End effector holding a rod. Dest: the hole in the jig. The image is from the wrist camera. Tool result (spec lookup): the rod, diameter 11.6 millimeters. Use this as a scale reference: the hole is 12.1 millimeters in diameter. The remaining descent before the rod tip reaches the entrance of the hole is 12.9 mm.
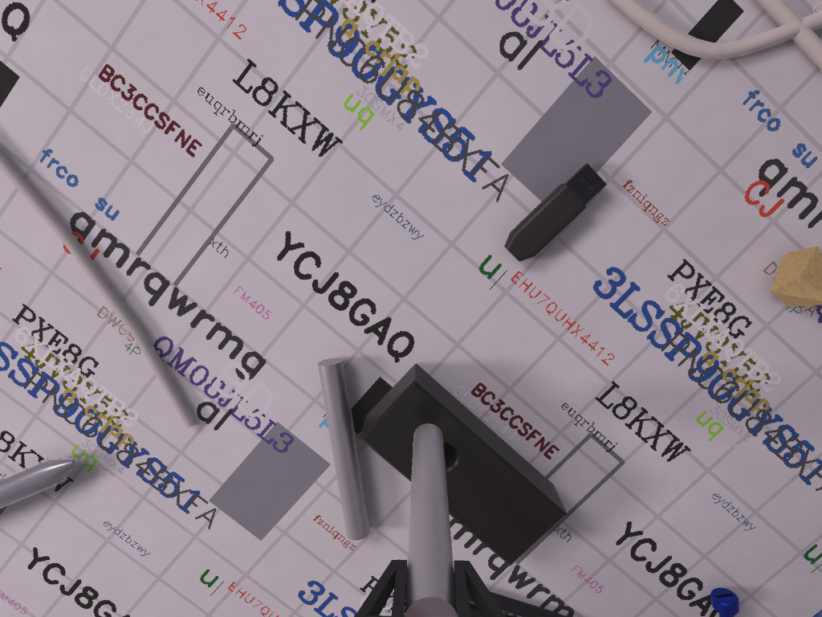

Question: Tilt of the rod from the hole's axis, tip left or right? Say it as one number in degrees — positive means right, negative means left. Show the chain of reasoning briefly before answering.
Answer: Tip at [428, 437]
50 mm back along its center line: [429, 517]
If it were straight, that would be at [428, 513]
The difference has a component of 1.1 px right
At about 3.44 px/mm, that's 1.1 / 3.44 = 0.3 mm
Its back end leans asin(0.3 / 50) = 0° that way
=> 0
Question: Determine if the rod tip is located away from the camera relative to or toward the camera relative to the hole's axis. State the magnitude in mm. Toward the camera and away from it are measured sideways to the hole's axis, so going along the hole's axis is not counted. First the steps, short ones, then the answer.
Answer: Tip at [428, 437], hole at [442, 457]
Gap along the axis ≈ 12.9 mm
Pushed straight in, it lands at [428, 423]
Its miss has a component of 34.0 px toward the camera
Scale that way ≈ 2.23 px/mm
Offset = 34.0 / 2.23 = 15.2 mm
=> Toward, 15.2 mm
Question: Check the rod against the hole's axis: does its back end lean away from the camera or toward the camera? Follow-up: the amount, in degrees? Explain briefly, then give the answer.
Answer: If it were straight, the rod would be seen about 25° from end-on
It's seen about 27° from end-on
Its back end leans 27 - 25 = 2° away from the camera, so its tip points toward the camera
=> Away, 2°
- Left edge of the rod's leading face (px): [413, 437]
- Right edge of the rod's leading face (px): [443, 436]
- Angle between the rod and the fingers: 7°
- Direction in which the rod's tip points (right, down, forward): [0.03, -0.21, 0.98]
